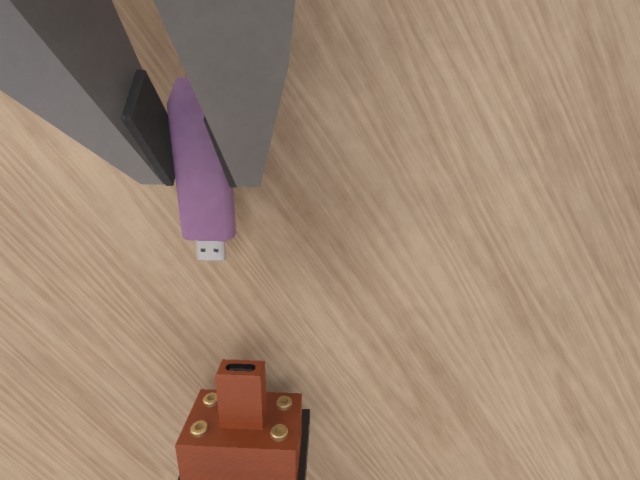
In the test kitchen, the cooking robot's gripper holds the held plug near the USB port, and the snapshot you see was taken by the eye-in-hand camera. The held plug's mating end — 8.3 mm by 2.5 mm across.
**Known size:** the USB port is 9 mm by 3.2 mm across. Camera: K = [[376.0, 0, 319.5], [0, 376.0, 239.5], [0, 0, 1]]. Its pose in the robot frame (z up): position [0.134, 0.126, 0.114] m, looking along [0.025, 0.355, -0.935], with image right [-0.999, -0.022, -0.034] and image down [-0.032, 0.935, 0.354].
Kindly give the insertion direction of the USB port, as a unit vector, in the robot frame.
[0.00, 1.00, 0.00]
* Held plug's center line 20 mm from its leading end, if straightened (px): (205, 190)
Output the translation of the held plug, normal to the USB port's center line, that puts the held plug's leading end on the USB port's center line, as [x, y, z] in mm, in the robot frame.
[-8.2, 0.0, 7.0]
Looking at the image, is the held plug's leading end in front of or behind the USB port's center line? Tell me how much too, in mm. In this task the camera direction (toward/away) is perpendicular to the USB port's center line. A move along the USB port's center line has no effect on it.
9 mm behind
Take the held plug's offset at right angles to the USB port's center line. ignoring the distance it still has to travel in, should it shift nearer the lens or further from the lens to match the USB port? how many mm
nearer the lens, 9 mm
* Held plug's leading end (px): (211, 259)
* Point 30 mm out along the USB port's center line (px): (234, 276)
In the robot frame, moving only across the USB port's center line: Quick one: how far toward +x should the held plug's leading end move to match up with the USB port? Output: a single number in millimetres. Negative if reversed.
-8
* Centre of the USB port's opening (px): (240, 367)
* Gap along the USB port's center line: 32 mm
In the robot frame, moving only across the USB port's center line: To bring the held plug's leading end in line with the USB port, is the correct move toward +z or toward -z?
+z
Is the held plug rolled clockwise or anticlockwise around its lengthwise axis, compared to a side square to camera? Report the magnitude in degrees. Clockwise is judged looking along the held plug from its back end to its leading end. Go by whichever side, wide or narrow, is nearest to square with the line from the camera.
18° clockwise
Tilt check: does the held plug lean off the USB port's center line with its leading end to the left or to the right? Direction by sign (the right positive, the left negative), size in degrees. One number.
0
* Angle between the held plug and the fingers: 45°
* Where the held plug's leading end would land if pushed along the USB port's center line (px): (219, 351)
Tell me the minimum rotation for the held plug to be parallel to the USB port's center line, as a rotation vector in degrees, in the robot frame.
[0, 0, 0]
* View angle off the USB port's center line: 51°
